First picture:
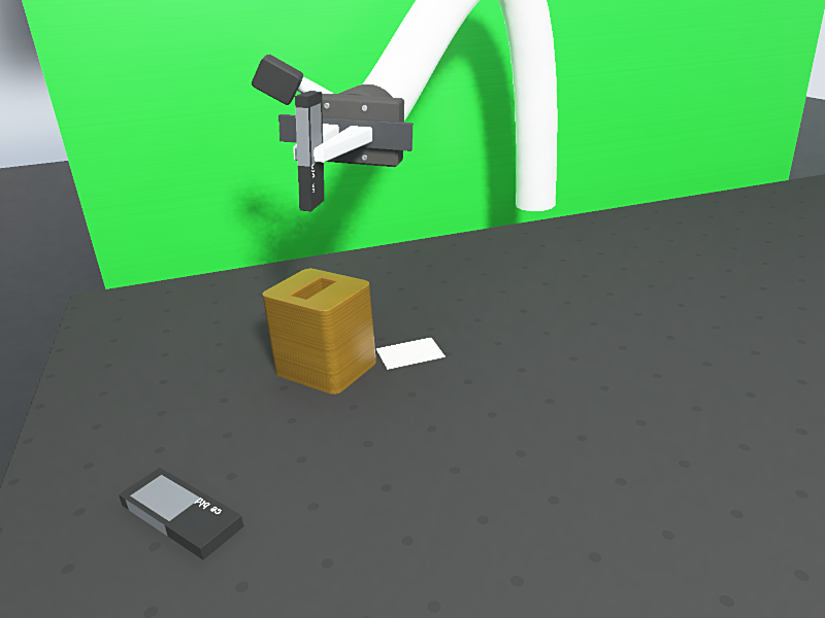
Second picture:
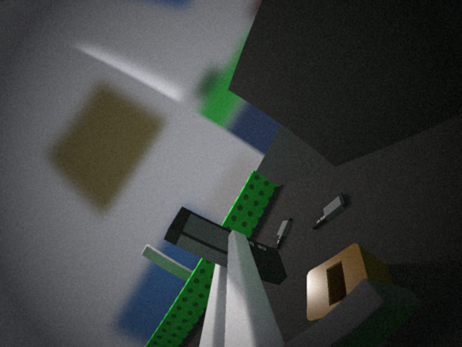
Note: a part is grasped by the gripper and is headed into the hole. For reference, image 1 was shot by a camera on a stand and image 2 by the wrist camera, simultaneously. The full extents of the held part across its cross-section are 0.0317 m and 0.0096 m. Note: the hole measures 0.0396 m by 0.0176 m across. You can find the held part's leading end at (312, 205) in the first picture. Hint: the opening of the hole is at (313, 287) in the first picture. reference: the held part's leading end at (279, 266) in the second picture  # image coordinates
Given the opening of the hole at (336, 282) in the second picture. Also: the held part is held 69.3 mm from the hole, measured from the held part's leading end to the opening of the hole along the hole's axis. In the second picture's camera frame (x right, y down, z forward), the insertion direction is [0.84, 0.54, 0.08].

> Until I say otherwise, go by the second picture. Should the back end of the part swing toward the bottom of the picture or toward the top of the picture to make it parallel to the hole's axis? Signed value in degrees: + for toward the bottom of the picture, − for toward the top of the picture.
-5

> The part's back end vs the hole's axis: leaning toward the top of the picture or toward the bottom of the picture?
Down

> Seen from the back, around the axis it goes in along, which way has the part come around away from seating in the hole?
Counterclockwise
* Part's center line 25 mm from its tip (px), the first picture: (311, 173)
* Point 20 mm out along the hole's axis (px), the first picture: (310, 264)
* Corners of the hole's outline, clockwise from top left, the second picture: (327, 269), (340, 261), (346, 297), (330, 304)
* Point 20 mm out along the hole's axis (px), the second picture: (323, 277)
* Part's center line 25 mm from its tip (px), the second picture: (251, 256)
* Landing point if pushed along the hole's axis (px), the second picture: (332, 289)
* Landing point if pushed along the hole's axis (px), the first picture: (322, 285)
